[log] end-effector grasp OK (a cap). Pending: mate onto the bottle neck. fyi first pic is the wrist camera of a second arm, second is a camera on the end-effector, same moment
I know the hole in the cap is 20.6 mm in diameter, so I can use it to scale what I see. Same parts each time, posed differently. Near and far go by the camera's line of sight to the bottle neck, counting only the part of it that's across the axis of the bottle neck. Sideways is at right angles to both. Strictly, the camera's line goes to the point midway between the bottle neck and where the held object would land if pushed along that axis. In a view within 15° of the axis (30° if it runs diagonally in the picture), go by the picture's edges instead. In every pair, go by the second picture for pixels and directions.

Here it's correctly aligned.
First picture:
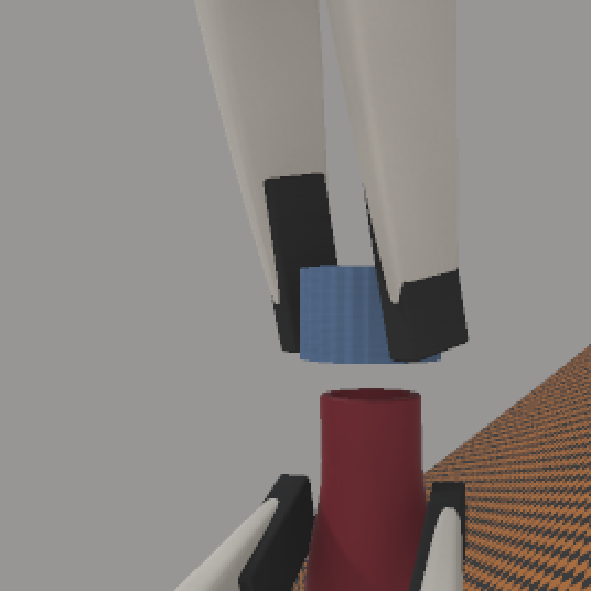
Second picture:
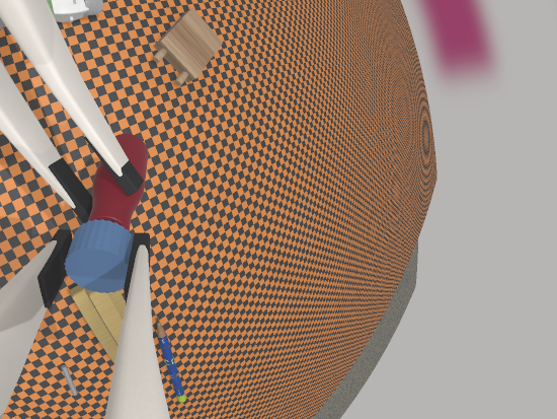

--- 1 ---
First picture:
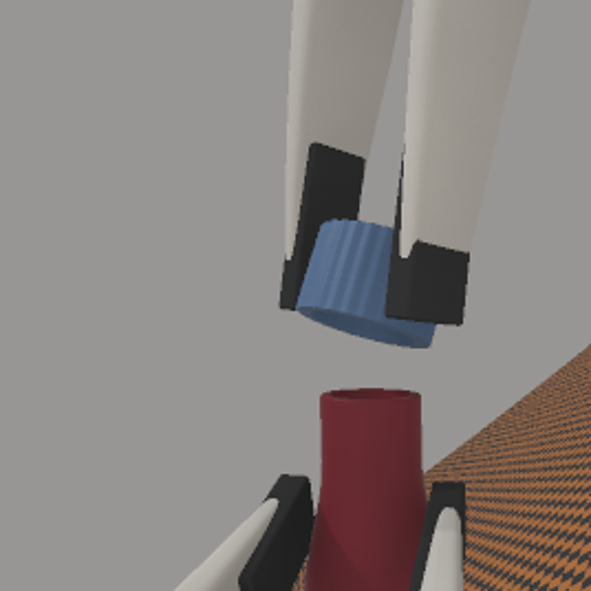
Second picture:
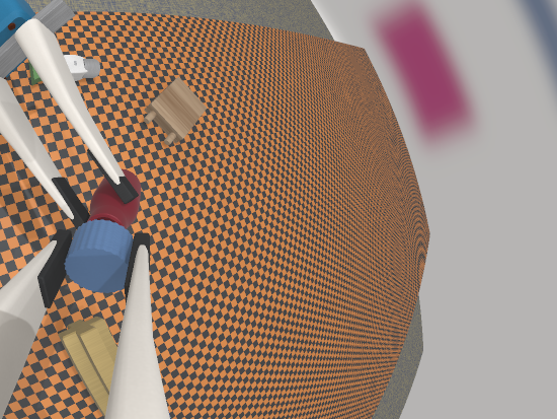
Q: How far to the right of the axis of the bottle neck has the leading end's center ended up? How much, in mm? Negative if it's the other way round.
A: 1.5
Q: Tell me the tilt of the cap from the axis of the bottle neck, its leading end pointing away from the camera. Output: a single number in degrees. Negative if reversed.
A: -18
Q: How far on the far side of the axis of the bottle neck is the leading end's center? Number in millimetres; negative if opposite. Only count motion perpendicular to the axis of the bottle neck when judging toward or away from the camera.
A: -1.0

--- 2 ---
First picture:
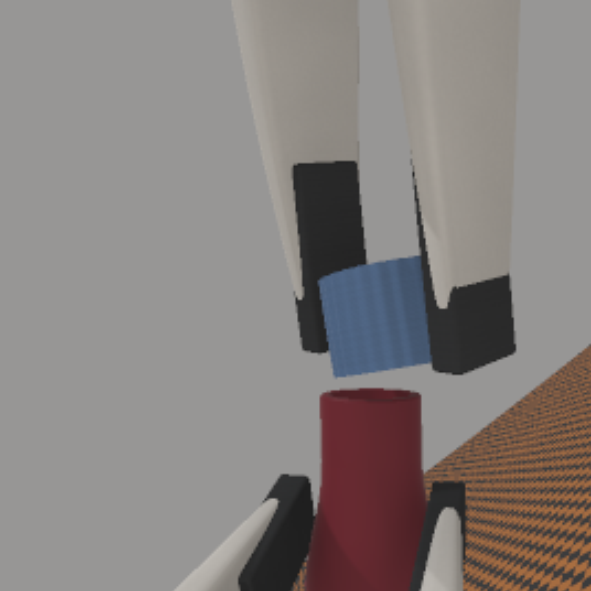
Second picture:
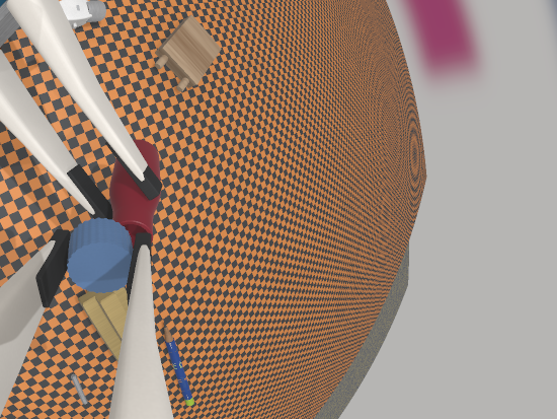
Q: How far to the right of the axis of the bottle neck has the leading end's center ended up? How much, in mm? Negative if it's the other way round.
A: -12.9
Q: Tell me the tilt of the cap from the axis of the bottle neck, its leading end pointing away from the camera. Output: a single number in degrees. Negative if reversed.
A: 6

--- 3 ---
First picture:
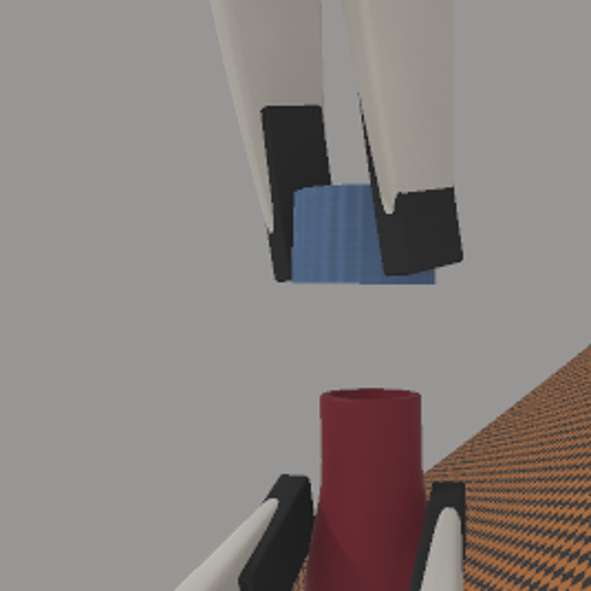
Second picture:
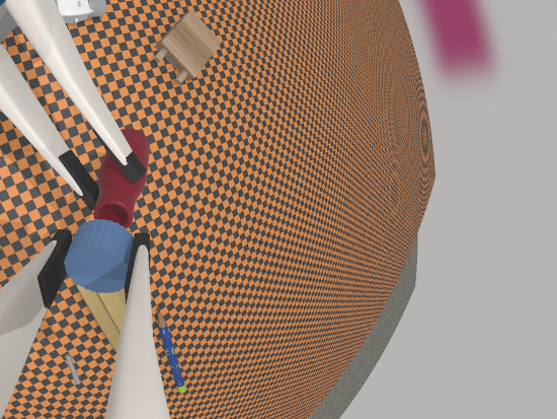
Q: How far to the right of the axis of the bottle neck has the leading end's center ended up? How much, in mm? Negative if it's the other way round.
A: -0.7
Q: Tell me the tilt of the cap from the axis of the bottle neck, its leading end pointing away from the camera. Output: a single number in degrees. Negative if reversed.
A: 1
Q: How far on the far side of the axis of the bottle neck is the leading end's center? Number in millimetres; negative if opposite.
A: -1.8

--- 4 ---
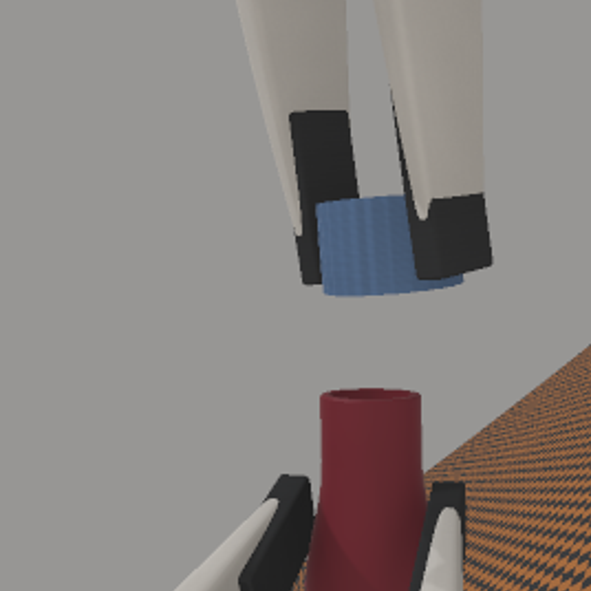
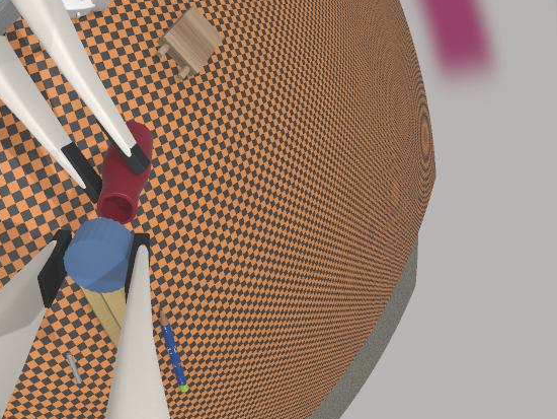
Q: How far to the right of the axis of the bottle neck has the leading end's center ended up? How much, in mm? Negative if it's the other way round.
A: -1.5
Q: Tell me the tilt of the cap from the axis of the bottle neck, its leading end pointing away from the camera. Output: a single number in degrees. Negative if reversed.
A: 8
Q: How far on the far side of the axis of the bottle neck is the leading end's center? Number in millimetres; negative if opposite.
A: 4.0
